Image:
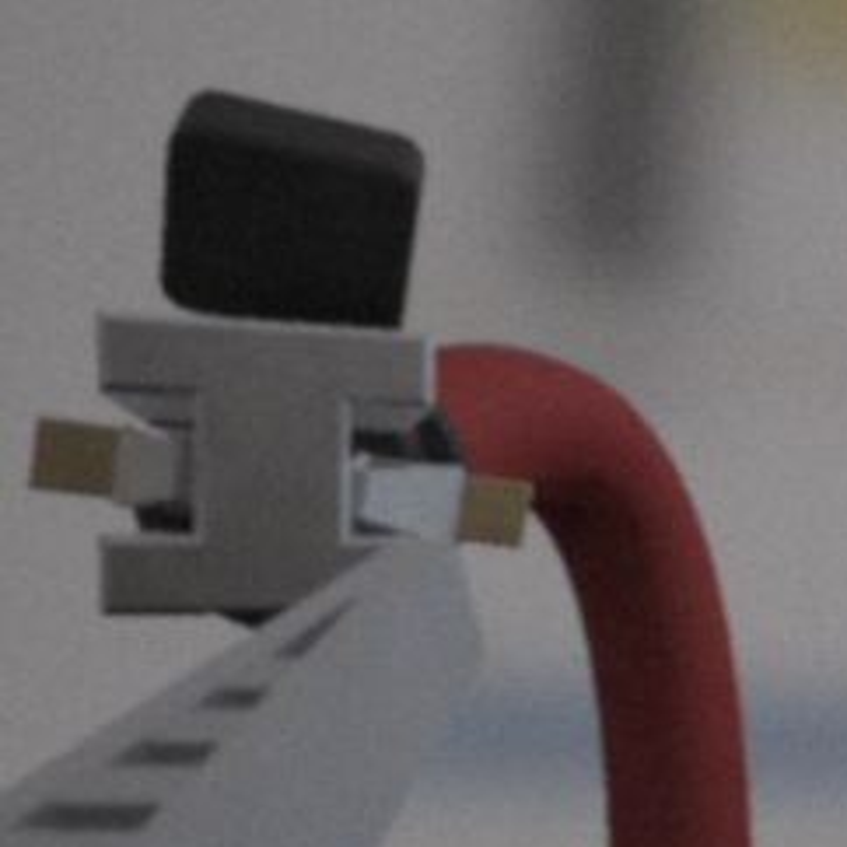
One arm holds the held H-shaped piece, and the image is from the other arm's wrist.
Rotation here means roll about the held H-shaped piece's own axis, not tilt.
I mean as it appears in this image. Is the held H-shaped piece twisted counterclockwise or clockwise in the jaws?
Counterclockwise

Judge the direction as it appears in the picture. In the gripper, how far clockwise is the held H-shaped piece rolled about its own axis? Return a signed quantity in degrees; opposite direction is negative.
-6.9

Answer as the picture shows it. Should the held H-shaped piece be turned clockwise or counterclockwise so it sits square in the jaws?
Clockwise
